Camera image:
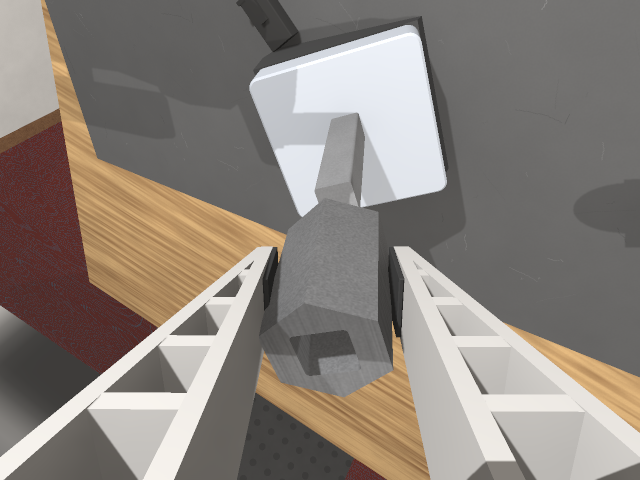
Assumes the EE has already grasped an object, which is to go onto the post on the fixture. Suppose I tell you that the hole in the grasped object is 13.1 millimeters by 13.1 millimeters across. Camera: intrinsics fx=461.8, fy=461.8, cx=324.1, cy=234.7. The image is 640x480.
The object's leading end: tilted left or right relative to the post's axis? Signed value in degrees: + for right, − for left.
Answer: 0

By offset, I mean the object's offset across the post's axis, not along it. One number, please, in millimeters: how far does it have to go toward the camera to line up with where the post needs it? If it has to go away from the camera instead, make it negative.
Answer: -0.8 mm

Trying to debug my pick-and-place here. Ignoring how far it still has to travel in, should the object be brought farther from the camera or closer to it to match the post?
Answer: Farther
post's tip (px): (337, 201)
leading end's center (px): (339, 241)
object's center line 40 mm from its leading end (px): (326, 346)
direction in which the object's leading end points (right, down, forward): [0.10, -0.57, 0.81]

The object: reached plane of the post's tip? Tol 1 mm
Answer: no
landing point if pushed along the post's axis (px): (344, 200)
